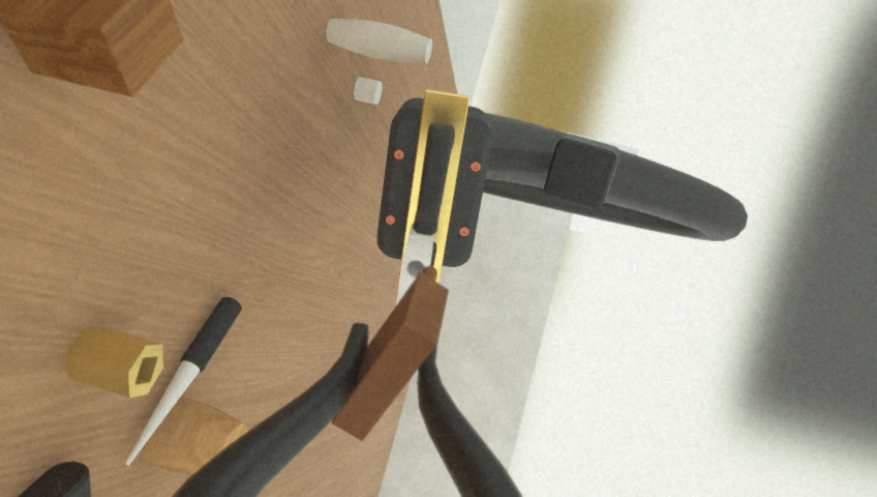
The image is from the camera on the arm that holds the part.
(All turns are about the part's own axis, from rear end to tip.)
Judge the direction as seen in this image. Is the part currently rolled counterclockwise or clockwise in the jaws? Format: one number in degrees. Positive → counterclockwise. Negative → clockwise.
-29
